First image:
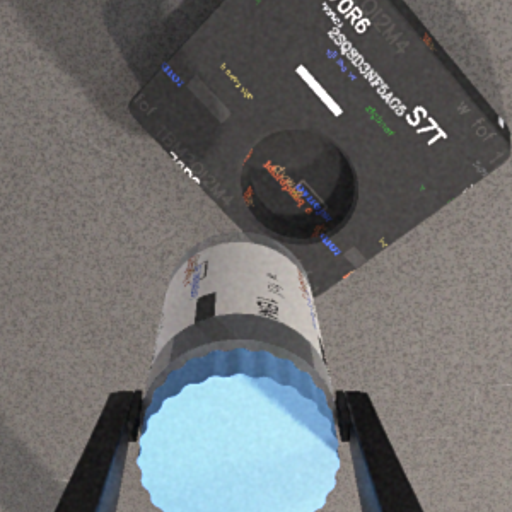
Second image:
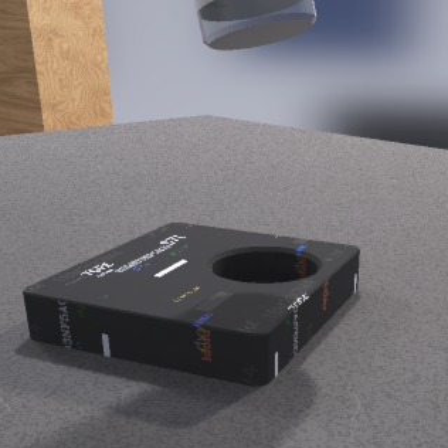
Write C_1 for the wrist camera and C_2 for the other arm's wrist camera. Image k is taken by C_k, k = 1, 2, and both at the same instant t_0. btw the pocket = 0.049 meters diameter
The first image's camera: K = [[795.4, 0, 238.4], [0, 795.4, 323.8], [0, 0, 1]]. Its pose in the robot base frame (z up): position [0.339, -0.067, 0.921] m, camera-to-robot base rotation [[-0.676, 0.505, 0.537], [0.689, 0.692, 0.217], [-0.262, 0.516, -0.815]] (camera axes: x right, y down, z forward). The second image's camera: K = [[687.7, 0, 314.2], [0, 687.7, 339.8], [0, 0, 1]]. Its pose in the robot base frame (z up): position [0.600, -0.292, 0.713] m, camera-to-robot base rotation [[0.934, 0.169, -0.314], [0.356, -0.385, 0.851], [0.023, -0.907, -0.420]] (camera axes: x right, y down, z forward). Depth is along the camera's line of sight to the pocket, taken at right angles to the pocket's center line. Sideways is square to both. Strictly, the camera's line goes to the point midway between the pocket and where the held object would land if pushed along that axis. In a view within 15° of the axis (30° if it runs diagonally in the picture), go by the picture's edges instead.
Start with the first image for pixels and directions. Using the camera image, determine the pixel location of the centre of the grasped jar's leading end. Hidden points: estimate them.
(238, 298)

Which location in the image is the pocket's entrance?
(295, 187)

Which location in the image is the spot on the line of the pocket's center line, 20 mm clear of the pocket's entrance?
(285, 206)

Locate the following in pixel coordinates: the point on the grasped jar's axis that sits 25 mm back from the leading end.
(238, 331)

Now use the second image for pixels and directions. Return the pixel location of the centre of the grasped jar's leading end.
(261, 35)

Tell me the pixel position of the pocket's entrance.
(264, 263)

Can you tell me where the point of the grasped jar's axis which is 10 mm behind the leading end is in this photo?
(255, 9)

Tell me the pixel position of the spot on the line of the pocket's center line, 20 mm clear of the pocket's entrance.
(264, 220)

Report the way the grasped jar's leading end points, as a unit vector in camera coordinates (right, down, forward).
[0.20, 0.95, 0.24]

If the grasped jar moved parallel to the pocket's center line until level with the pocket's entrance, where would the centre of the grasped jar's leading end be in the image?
(263, 262)

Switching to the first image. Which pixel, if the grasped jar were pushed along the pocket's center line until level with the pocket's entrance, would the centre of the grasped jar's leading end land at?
(298, 187)

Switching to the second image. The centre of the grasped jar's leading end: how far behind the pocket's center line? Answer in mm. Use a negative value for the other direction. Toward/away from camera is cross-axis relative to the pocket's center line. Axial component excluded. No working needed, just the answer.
1

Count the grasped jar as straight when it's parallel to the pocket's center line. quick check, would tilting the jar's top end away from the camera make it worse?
yes

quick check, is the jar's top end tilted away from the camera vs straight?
yes

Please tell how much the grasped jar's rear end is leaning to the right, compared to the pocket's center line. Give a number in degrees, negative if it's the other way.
-12

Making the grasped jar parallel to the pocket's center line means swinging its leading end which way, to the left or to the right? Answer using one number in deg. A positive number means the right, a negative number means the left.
-12
